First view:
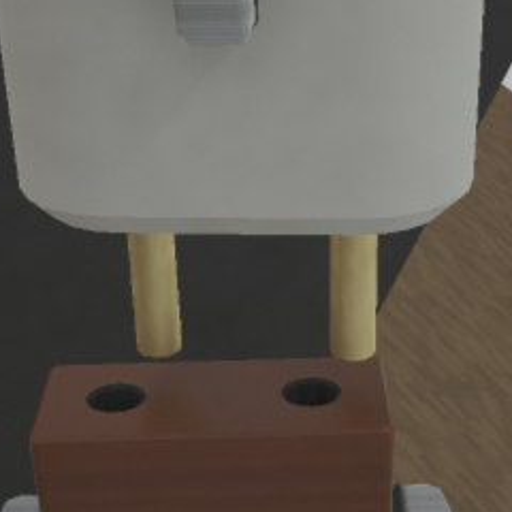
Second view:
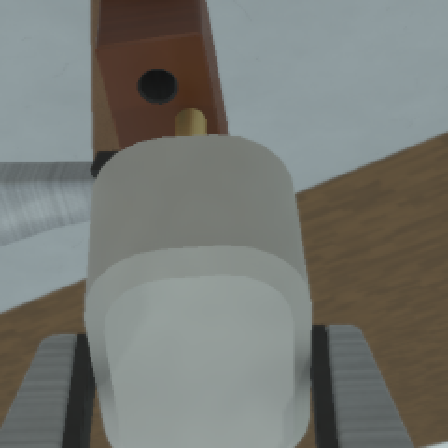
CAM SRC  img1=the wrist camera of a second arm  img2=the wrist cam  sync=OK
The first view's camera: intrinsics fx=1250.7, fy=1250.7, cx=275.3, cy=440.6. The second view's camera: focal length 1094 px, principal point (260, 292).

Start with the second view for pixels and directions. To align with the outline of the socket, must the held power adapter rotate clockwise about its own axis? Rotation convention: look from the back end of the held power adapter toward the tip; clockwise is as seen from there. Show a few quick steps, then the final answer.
Across its tip, its midline runs from (180, 173) to (208, 172)
Matched to the socket, that would run from (180, 174) to (208, 170)
So it's rolled about 6° clockwise
Final answer: no
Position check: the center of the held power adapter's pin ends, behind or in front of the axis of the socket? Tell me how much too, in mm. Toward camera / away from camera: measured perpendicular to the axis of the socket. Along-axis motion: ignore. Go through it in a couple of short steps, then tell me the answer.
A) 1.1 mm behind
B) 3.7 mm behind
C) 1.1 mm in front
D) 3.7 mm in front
The second view: tip at (194, 172), socket at (169, 141)
The first view: tip at (255, 353), socket at (213, 394)
Let g be the gap along the axis, d the offset away from the second view's camera, and s the offset to the right in the second view
s ≈ 3.5 mm
In the second view it looks 4.7 mm out along the axis: 0.57 g + 0.82 d - 0.02 s = 4.7
In the first view it looks 3.9 mm out along the axis: 0.88 g - 0.1 d + 0.47 s = 3.9
Solving: g = 3.0 mm, d = 3.7 mm
Final answer: B
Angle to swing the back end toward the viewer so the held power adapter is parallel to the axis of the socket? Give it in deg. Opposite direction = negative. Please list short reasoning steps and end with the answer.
If it were straight, the held power adapter would be seen about 37° from end-on
It's seen about 37° from end-on
Its back end leans 37 - 37 = 0°
Final answer: 0
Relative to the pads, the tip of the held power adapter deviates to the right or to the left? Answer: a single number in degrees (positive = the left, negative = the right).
2
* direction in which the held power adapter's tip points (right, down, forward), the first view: [0.02, 0.86, 0.52]
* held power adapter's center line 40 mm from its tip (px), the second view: (203, 371)
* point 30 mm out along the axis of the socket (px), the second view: (171, 277)
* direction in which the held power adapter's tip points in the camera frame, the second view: [-0.07, -0.68, 0.73]
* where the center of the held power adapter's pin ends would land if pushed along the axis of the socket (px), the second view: (194, 161)
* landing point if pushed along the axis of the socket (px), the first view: (256, 379)
